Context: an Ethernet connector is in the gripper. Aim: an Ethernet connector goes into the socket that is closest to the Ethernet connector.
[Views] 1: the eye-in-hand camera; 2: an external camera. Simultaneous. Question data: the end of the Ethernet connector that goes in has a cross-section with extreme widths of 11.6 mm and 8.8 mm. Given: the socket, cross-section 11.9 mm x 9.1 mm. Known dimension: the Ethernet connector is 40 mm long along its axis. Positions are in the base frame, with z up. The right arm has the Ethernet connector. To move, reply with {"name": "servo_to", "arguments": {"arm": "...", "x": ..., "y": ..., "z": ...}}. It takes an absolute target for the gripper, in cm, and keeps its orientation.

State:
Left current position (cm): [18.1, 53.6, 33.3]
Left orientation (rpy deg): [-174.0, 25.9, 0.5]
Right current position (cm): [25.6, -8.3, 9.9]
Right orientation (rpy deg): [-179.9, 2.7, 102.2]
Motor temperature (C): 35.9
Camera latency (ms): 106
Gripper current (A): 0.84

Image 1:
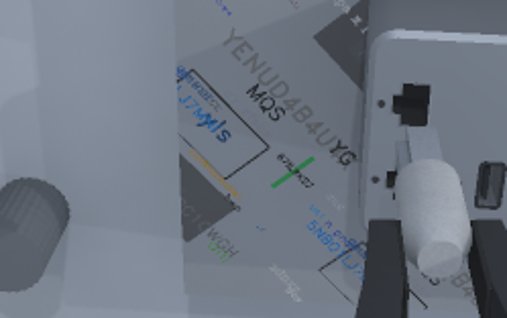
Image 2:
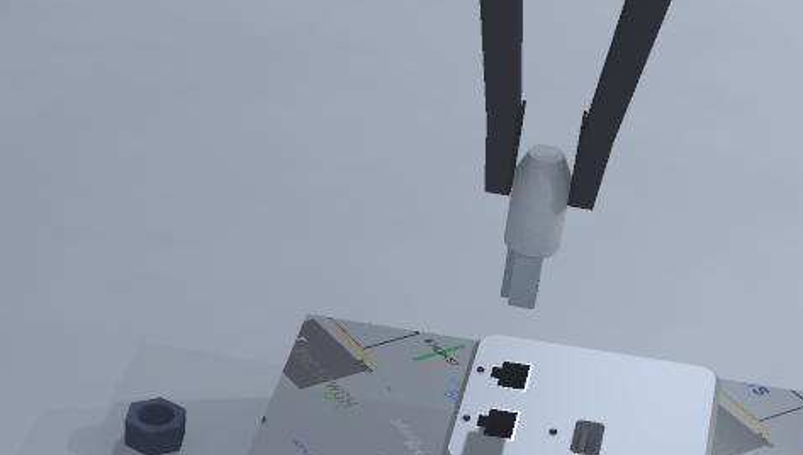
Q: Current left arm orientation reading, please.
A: [-174.0, 25.9, 0.5]
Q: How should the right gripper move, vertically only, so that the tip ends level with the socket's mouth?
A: {"name": "servo_to", "arguments": {"arm": "right", "x": 25.6, "y": -8.3, "z": 7.6}}
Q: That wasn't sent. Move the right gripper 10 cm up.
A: {"name": "servo_to", "arguments": {"arm": "right", "x": 25.6, "y": -8.3, "z": 19.9}}
